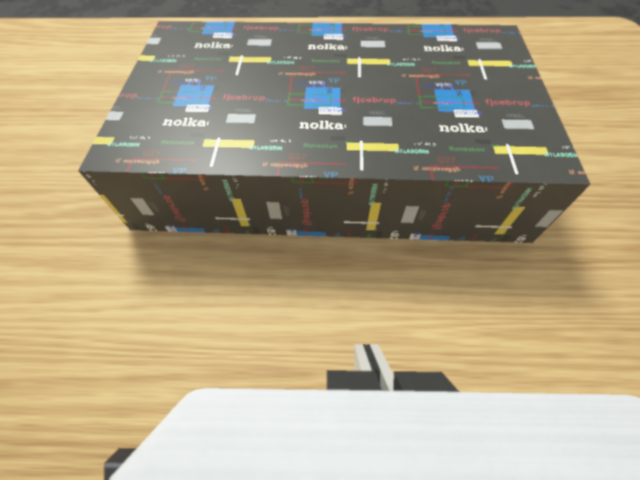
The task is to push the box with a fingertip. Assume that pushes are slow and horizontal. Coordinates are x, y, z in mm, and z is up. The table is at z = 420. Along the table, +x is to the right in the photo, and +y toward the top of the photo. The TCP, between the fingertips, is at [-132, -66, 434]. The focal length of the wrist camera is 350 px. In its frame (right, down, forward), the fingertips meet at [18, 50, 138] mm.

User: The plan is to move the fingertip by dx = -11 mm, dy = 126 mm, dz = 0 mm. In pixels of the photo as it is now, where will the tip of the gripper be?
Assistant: [332, 140]

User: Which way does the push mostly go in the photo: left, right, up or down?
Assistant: up

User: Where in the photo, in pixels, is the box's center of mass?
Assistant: [331, 123]

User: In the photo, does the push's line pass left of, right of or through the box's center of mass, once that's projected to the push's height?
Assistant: Through it

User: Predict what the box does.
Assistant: It slides along with almost no turn.

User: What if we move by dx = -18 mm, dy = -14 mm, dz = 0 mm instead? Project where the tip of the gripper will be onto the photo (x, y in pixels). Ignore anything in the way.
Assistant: [320, 403]

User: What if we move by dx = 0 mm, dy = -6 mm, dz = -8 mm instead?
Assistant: [364, 383]
